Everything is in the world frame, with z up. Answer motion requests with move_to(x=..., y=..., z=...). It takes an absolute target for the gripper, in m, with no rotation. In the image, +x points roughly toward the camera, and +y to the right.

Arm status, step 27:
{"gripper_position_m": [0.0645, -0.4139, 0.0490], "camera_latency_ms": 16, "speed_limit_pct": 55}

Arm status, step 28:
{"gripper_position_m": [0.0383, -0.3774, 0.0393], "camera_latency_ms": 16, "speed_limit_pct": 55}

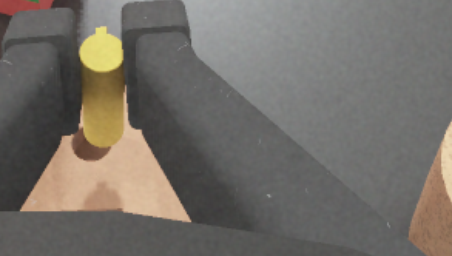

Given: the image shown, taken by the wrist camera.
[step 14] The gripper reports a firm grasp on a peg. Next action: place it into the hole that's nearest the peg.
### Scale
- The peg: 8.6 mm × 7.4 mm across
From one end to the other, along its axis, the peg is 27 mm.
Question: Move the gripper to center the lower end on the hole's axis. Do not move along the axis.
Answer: move_to(x=0.0358, y=-0.3802, z=0.0393)
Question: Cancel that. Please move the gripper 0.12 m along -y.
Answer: move_to(x=0.0383, y=-0.4974, z=0.0393)
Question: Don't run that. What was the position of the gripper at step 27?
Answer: [0.0645, -0.4139, 0.0490]
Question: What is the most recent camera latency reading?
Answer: 16 ms
